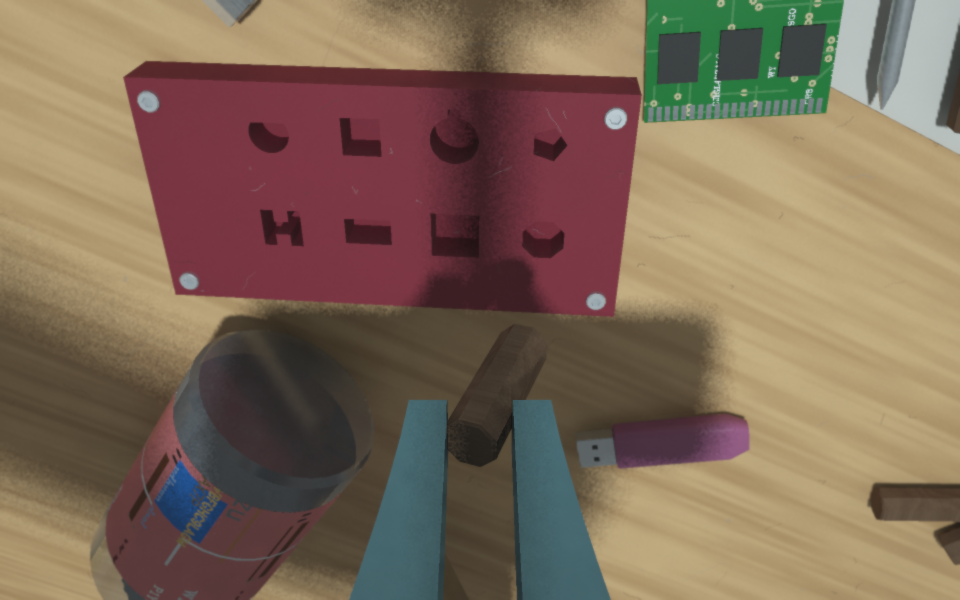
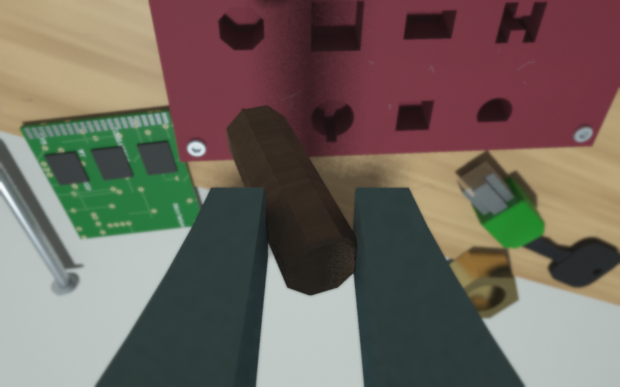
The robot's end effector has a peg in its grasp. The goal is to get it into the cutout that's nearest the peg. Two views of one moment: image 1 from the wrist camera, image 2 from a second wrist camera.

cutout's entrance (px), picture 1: (543, 240)
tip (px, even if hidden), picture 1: (524, 344)
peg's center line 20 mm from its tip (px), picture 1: (492, 401)
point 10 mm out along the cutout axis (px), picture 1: (542, 259)
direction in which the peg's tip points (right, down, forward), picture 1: [0.35, -0.51, 0.79]
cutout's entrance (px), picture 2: (241, 29)
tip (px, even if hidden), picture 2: (255, 131)
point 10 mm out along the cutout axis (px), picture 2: (240, 47)
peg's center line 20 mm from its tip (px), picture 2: (292, 204)
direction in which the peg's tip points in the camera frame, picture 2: [-0.35, -0.63, 0.70]
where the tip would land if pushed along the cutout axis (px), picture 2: (256, 25)
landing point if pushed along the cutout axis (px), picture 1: (529, 242)

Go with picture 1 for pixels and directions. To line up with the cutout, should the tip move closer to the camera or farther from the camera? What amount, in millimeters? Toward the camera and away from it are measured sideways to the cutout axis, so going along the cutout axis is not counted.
0.7 mm closer

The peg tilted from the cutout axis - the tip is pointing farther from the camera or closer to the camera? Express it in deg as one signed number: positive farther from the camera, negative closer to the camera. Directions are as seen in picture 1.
0.8

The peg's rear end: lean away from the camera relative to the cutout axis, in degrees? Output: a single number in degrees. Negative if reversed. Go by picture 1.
-0.8

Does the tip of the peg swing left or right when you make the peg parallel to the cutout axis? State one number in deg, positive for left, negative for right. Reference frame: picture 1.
16.0

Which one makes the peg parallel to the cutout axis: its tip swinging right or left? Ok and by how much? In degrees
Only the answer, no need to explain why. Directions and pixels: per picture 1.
16.0° left

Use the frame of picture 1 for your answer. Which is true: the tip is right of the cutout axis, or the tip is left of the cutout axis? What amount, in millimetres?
3.6 mm left

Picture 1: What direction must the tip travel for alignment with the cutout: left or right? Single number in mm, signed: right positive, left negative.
3.6
